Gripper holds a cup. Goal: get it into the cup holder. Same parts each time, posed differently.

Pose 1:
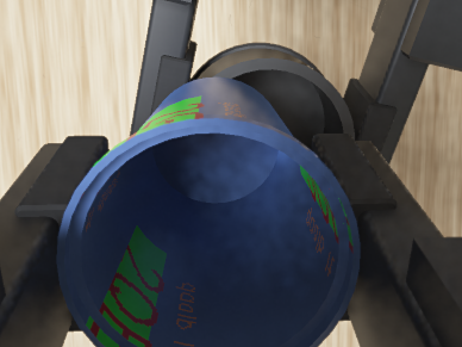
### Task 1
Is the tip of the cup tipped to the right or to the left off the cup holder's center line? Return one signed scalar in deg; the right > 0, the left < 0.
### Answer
+1
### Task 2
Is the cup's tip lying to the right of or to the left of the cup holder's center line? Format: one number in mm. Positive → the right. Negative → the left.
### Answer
-12.3
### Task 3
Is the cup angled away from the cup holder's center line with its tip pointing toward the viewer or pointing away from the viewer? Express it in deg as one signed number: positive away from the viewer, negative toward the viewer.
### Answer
0

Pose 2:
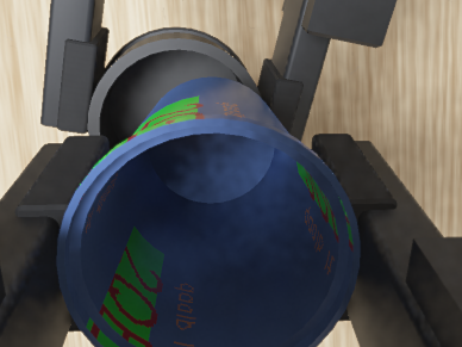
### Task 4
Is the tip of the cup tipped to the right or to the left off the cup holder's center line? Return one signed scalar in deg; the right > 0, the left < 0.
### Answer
+5
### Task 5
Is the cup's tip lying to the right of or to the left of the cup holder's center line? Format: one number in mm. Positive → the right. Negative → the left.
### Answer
+7.2

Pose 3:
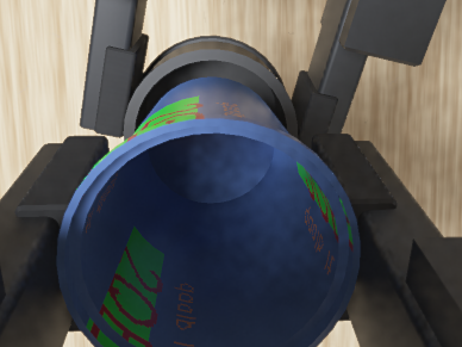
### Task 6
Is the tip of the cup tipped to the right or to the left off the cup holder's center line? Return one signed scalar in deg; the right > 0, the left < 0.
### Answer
0
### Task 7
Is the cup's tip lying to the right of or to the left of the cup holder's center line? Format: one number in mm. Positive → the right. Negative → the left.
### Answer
0.0
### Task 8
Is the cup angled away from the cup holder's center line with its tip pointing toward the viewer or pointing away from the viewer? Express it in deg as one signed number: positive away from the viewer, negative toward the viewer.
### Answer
0

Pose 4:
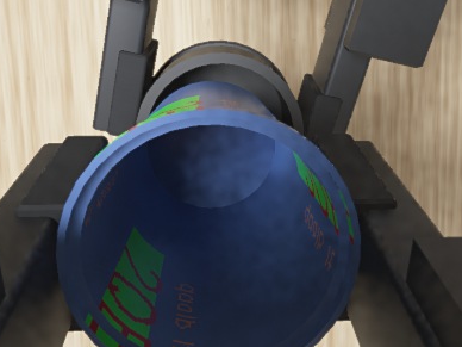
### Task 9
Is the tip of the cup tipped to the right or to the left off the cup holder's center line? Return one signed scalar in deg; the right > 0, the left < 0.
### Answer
0
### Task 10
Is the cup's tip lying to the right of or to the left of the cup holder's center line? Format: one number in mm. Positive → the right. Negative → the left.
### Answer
-2.3
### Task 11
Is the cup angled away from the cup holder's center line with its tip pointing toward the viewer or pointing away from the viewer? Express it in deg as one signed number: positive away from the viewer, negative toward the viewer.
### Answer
+1

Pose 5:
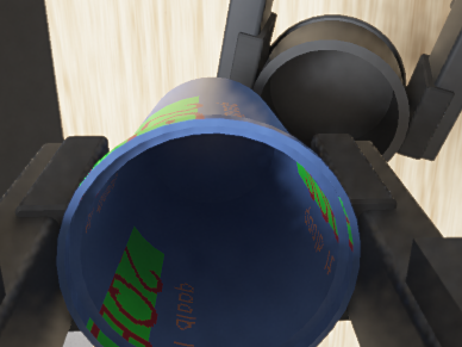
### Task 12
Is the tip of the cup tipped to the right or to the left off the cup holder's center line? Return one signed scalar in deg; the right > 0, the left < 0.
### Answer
-12
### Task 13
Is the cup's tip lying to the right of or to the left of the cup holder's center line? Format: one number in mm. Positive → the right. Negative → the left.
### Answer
-26.3
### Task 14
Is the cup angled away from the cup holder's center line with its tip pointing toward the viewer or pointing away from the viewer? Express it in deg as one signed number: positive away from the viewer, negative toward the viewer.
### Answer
+15

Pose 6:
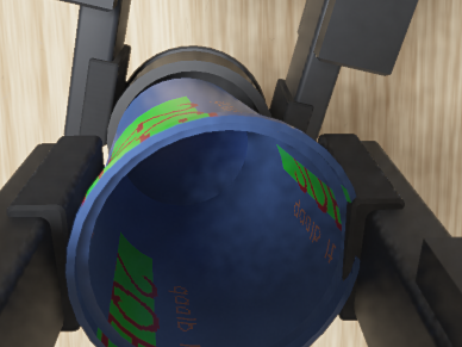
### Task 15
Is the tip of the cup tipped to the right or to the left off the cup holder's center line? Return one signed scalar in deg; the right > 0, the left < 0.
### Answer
-7
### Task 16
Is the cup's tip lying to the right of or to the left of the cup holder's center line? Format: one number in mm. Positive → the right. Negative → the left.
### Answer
-2.0
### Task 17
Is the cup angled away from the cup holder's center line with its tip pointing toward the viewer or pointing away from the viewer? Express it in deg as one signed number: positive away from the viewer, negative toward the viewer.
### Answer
+1

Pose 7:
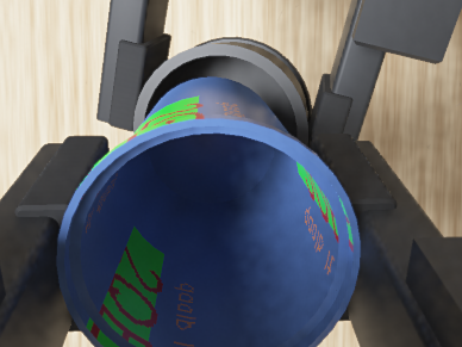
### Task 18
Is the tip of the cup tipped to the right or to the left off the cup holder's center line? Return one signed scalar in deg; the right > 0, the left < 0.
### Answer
-11
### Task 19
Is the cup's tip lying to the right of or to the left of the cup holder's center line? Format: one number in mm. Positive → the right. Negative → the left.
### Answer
-1.2
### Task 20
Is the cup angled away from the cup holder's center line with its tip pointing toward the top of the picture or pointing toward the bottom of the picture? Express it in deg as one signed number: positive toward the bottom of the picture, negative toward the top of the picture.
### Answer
-4
